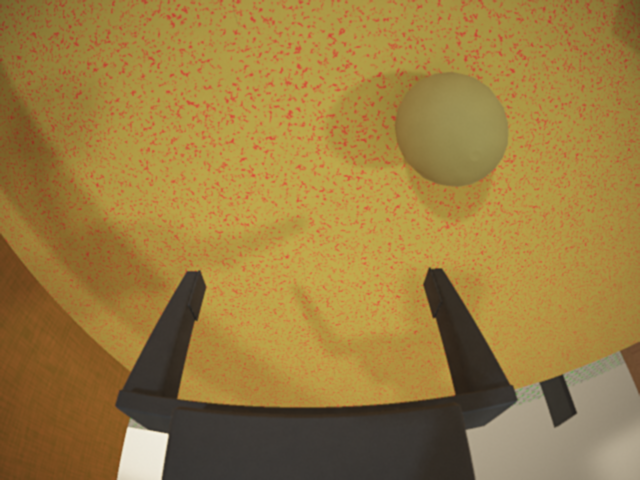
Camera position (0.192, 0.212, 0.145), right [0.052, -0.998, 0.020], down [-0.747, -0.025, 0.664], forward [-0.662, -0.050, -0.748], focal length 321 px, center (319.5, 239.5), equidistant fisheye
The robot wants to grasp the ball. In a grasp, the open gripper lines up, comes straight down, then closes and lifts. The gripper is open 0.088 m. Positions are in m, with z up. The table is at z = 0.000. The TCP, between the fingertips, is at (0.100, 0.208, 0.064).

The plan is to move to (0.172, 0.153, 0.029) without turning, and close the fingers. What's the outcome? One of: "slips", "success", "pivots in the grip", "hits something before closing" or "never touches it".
slips

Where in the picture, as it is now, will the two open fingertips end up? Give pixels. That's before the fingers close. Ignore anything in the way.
(353, 70) and (551, 98)

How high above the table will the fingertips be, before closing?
0.029 m
